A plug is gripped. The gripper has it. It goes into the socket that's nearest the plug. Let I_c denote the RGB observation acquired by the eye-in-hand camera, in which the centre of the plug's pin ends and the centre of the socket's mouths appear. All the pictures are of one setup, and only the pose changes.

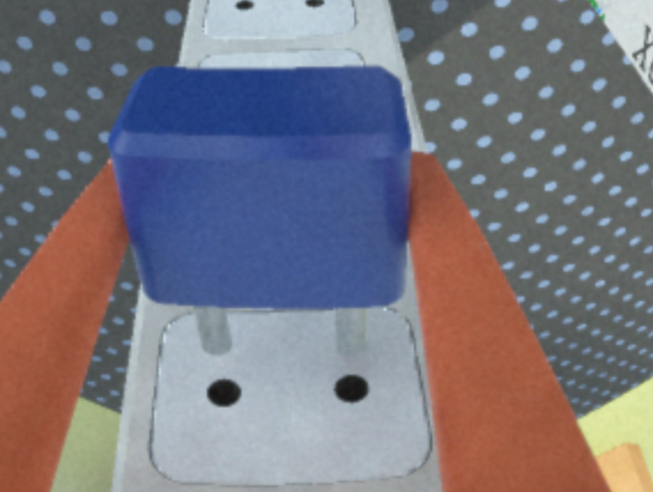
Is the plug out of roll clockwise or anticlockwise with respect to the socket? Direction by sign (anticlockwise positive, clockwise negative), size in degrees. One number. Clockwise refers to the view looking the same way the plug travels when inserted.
-3

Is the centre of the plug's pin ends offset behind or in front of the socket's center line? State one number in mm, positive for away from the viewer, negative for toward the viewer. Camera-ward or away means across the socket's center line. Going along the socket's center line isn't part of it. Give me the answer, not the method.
2.5
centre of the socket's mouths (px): [287, 392]

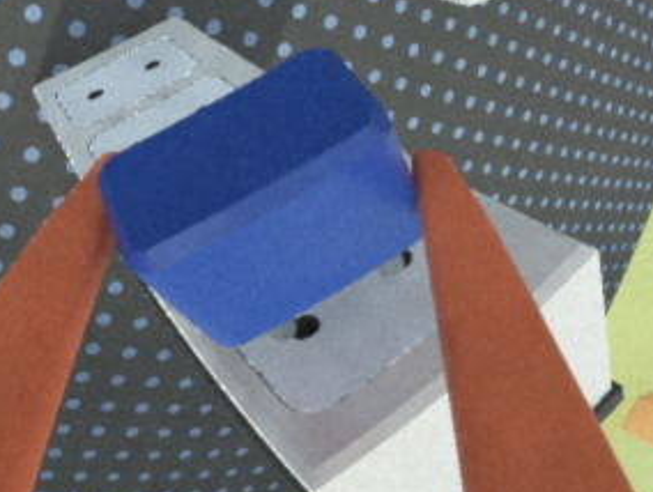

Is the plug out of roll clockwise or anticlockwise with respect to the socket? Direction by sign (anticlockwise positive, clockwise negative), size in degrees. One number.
-12

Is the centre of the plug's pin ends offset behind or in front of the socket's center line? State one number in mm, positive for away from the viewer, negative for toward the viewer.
-3.6
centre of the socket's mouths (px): [352, 293]
